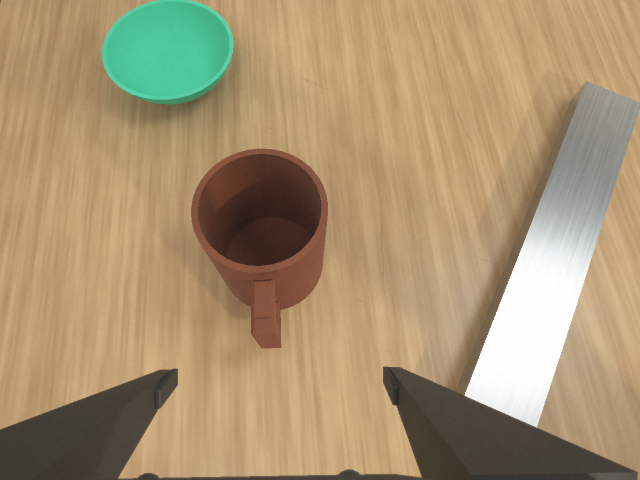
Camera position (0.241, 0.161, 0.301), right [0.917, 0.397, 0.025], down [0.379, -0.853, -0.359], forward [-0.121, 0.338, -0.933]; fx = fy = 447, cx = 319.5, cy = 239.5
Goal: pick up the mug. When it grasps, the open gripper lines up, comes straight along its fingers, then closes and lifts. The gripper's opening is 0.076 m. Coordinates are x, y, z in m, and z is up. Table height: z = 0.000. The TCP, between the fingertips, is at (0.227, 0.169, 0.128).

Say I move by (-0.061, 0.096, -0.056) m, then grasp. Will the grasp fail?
No.

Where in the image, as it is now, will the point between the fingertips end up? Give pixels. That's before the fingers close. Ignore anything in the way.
(261, 180)

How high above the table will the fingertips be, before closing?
0.072 m
